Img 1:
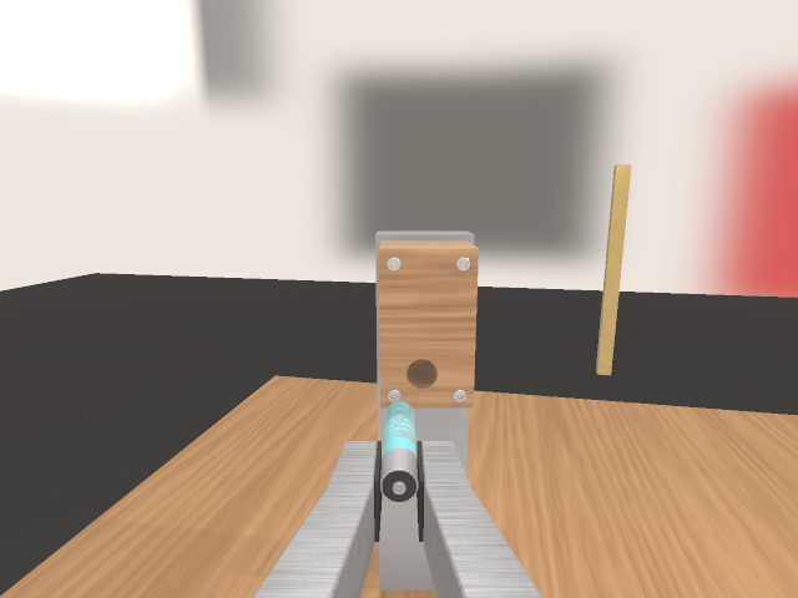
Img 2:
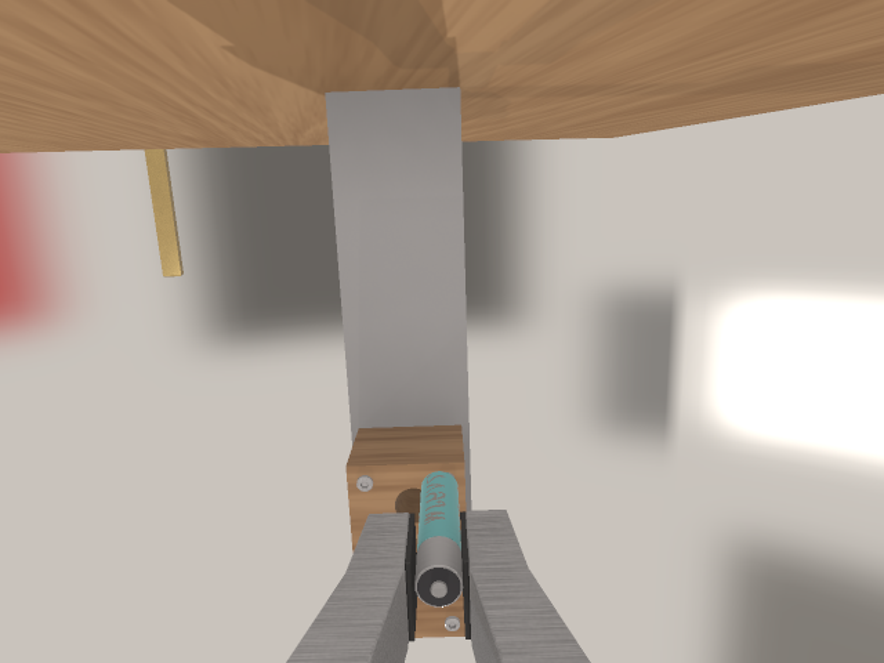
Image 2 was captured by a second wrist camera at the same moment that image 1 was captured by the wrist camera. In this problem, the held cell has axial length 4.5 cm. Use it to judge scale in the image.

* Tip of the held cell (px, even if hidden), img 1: [399, 414]
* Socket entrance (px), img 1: [421, 374]
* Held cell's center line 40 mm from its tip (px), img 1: [399, 478]
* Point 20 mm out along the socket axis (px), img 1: [424, 395]
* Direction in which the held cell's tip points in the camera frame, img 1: [0.00, -0.21, 0.98]
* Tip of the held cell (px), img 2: [439, 487]
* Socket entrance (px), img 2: [413, 505]
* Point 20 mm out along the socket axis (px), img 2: [410, 543]
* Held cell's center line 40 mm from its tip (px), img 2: [439, 575]
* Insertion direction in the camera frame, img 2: [0.00, -0.24, 0.97]
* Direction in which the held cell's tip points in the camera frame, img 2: [0.00, -0.24, 0.97]
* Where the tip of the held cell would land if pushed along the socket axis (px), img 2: [439, 470]
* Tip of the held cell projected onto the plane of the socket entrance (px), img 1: [399, 402]
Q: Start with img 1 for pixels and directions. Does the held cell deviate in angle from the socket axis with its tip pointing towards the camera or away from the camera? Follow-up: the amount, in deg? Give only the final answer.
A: 0°
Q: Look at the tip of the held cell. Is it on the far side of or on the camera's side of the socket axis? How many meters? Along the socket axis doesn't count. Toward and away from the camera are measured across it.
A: Far side, 0.0111 m
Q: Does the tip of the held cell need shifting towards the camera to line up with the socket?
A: Yes
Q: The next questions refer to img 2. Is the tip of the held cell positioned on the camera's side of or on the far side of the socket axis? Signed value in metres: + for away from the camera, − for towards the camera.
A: -0.0122
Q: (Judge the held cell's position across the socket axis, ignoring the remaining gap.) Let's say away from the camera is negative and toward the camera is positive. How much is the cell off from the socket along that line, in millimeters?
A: +12.2 mm
